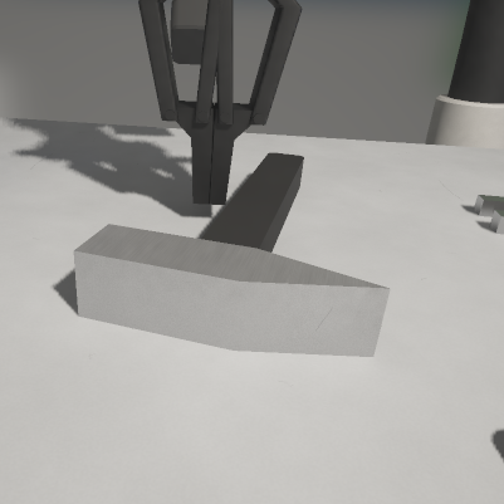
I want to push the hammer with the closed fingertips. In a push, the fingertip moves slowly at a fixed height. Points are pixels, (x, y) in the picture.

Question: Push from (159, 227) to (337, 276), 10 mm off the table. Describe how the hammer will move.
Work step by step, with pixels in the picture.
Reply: In the picture, it goes mostly right.
The center of mass is at (207, 277). Projected to the push's height, it's at (207, 282).
The push's line passes above the center of mass.
Pushing right, above the center of mass, turns it clockwise.
Answer: It slides, and turns clockwise by about 65° (seen from above).
